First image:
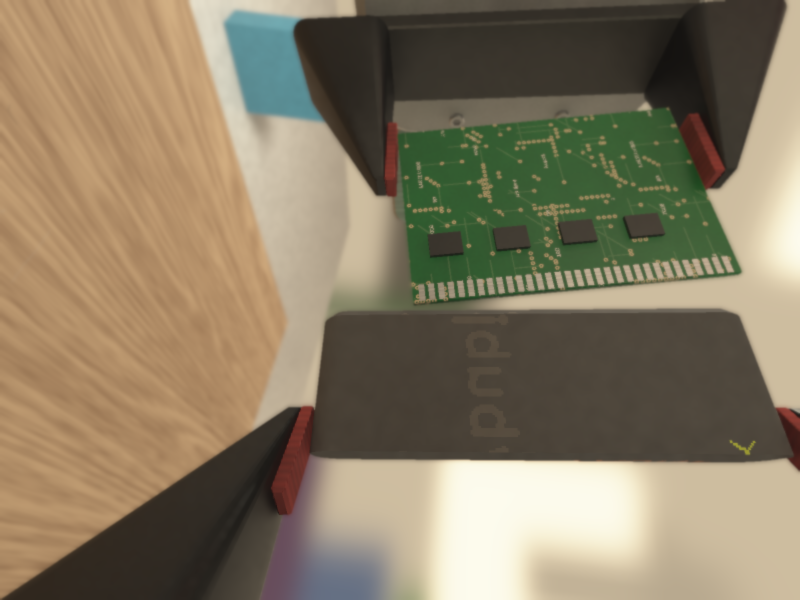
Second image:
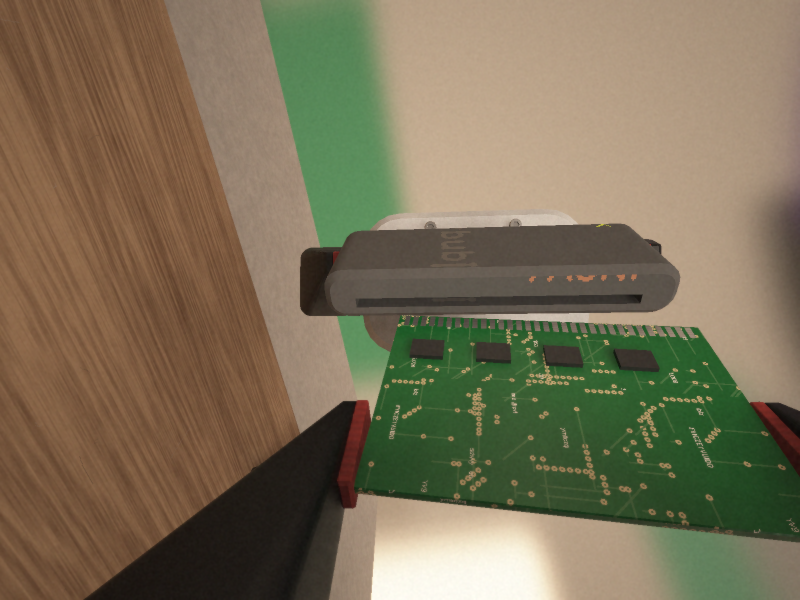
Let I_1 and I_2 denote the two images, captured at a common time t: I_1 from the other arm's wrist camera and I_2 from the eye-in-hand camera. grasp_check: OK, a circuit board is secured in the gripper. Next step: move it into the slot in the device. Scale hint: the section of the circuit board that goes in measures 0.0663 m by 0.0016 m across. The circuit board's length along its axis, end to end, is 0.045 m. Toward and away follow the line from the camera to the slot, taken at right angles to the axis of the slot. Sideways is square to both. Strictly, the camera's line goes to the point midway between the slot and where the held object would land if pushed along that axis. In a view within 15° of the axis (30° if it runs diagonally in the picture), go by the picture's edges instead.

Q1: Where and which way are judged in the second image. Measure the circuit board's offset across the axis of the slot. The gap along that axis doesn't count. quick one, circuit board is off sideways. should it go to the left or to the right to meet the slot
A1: to the left
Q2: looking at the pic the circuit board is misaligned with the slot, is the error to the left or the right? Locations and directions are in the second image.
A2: to the right
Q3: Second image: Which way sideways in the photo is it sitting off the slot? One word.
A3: right
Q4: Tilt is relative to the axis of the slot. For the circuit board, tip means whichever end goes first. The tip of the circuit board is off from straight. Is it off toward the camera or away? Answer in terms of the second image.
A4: toward
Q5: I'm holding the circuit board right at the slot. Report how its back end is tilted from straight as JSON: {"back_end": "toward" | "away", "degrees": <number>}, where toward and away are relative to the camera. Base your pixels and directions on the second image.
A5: {"back_end": "away", "degrees": 2}
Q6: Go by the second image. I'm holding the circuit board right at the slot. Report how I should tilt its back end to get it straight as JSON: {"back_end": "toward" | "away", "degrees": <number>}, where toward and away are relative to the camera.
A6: {"back_end": "toward", "degrees": 2}
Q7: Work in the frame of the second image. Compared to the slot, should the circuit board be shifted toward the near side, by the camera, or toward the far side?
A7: Toward the near side, 7.0 mm.
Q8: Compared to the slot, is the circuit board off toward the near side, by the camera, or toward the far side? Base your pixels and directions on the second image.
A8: Toward the far side, 7.0 mm.
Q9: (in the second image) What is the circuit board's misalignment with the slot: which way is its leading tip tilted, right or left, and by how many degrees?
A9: Right, 6 degrees
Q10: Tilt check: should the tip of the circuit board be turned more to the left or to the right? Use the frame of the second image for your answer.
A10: left
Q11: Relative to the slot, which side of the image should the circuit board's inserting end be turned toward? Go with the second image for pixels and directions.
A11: Left
